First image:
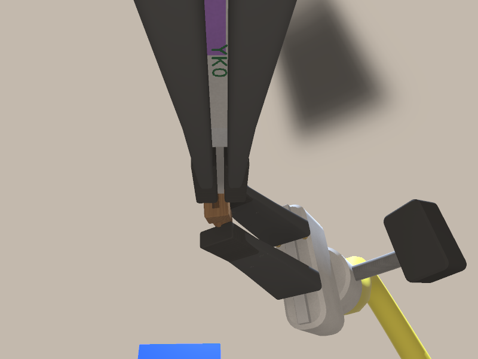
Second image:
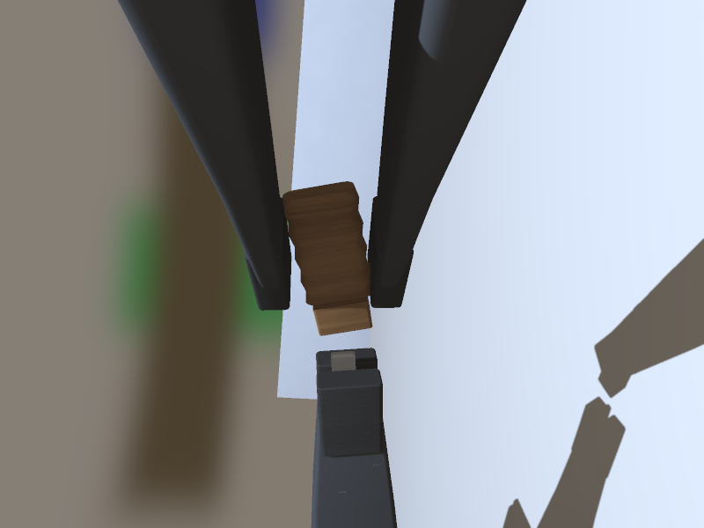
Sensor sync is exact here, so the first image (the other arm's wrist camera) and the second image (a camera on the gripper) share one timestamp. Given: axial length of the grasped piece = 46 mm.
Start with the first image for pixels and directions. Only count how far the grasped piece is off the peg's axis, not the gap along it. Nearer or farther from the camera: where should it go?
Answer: farther
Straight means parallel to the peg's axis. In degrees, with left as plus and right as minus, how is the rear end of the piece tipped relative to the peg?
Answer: -8°
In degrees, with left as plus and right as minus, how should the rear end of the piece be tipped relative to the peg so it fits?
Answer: +8°
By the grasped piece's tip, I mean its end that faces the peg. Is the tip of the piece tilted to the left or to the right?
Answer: The tip is tilted to the left.
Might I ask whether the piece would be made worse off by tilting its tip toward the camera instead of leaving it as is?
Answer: Yes
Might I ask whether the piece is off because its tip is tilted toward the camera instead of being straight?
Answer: Yes
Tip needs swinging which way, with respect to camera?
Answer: Away from the camera.
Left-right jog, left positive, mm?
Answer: -3 mm
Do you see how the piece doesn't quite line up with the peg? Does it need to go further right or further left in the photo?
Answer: It needs to go further right.
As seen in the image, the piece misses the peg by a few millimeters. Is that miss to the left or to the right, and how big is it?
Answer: To the left, 3 mm
